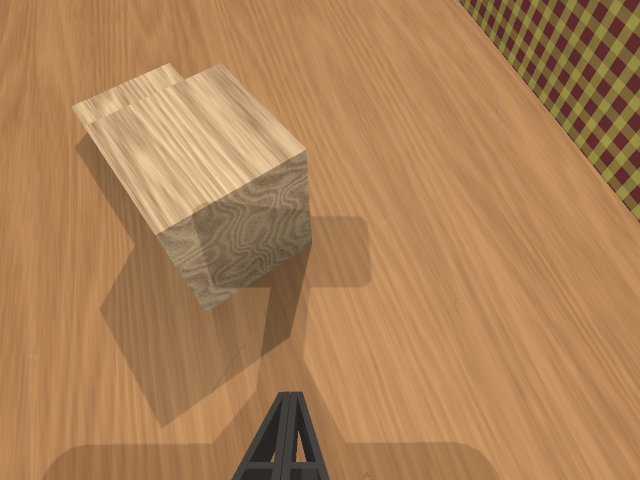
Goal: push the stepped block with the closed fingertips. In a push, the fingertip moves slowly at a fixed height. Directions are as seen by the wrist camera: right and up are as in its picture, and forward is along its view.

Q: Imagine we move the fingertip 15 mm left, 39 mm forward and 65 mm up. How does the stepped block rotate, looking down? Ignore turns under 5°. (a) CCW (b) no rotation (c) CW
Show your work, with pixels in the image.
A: The push goes from (291, 408) to (259, 194).
In the image, it goes mostly up.
The center of mass is at (195, 174). Projected to the push's height, it's at (186, 152).
The push's line passes right of the center of mass.
Pushing up, right of the center of mass, turns it counterclockwise.
Answer: a
